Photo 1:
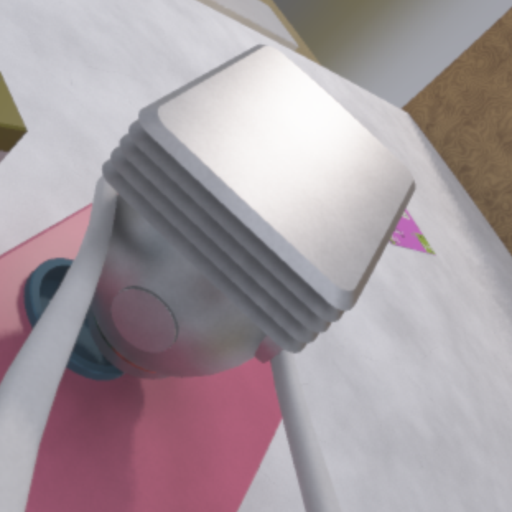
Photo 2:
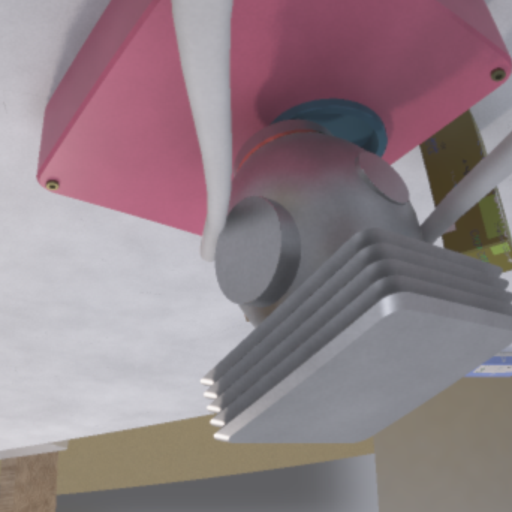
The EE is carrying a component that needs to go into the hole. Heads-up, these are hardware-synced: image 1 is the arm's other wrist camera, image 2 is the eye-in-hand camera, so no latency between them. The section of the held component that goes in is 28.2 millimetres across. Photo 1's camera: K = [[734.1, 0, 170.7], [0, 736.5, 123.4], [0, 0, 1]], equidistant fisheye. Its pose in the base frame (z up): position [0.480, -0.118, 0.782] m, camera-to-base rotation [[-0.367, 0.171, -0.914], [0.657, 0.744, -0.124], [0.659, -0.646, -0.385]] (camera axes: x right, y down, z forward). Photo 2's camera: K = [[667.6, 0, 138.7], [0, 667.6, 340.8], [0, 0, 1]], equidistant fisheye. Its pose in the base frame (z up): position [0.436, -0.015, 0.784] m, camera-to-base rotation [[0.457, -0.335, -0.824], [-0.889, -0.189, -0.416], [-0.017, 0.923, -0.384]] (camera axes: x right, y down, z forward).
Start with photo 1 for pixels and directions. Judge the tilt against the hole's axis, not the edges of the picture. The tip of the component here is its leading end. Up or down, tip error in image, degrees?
Down 5.9°
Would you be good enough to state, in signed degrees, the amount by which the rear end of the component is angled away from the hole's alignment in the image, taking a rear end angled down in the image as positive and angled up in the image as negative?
-5.9°
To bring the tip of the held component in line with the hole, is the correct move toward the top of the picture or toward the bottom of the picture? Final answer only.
up
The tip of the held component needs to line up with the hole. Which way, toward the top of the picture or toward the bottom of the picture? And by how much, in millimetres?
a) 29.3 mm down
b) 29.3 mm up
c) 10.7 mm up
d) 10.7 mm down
c
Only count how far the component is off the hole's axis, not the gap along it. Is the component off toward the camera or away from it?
away
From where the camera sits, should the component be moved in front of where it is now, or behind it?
in front
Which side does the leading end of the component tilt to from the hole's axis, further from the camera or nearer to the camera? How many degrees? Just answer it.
further, 11.6°
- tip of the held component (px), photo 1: (137, 330)
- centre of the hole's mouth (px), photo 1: (88, 314)
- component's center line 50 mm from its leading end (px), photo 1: (254, 204)
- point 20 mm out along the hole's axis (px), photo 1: (141, 268)
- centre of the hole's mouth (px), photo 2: (326, 149)
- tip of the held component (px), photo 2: (284, 158)
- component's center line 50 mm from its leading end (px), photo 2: (350, 321)
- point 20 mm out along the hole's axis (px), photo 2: (336, 211)
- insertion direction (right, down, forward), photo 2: [0.02, -0.92, 0.38]
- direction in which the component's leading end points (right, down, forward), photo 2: [-0.17, -0.85, 0.49]
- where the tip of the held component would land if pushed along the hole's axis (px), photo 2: (282, 145)
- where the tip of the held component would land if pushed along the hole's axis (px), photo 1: (126, 339)
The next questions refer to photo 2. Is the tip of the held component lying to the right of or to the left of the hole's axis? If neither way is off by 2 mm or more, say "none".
left
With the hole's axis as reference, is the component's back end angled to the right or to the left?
right
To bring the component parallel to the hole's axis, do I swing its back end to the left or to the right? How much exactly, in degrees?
left, 12.4°
